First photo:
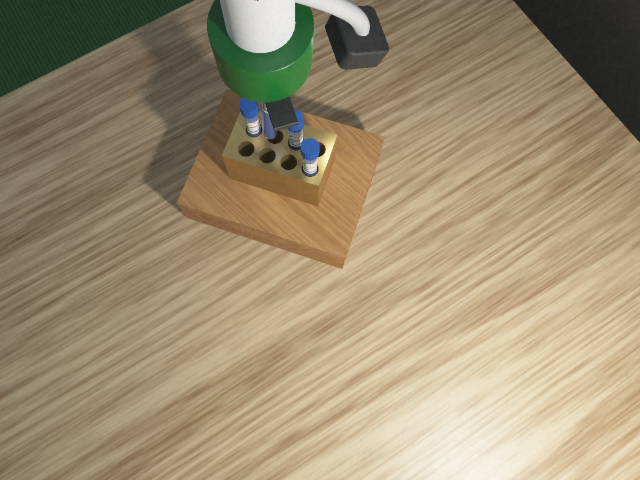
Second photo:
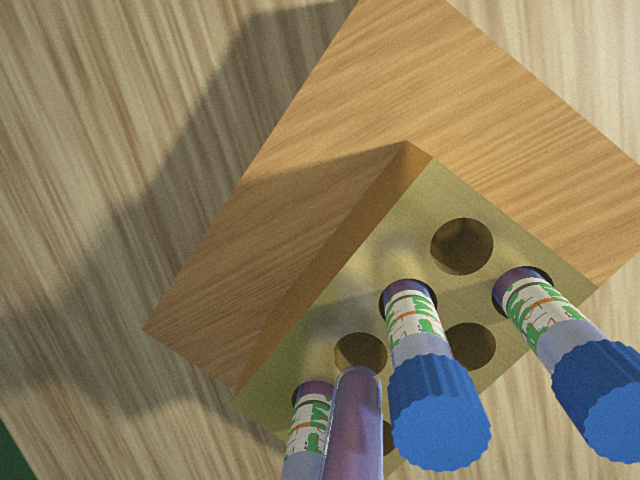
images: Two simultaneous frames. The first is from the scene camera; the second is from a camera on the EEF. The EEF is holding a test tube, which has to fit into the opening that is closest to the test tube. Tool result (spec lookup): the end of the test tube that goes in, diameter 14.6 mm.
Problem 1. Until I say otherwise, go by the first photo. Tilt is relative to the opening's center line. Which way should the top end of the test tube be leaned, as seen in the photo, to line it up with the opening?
Left
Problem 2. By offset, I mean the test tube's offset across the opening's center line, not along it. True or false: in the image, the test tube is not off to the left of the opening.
False
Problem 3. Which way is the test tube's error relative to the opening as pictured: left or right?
Left
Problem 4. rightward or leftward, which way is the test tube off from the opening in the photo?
leftward
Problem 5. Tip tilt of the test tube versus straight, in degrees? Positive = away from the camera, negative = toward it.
-4°
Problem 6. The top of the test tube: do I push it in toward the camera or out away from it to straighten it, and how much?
In toward the camera, 4 degrees
